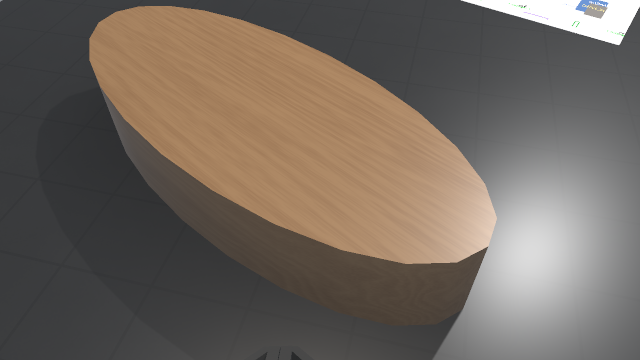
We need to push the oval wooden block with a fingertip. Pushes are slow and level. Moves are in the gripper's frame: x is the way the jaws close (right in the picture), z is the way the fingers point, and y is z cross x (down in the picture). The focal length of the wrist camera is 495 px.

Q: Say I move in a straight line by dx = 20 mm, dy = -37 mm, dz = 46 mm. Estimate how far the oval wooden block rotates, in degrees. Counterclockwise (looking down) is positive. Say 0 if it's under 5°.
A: 14

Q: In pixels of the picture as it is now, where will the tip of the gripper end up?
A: (342, 194)

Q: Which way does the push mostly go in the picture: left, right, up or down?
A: up

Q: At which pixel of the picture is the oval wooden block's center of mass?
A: (258, 134)

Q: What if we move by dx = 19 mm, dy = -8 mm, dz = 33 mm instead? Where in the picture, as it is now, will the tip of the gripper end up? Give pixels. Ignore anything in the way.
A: (340, 285)

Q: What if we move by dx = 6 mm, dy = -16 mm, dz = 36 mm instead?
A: (303, 259)

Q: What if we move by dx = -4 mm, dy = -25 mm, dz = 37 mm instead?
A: (274, 235)

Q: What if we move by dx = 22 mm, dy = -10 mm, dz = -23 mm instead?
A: (370, 357)

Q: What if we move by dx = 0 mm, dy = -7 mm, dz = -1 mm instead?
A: (280, 330)
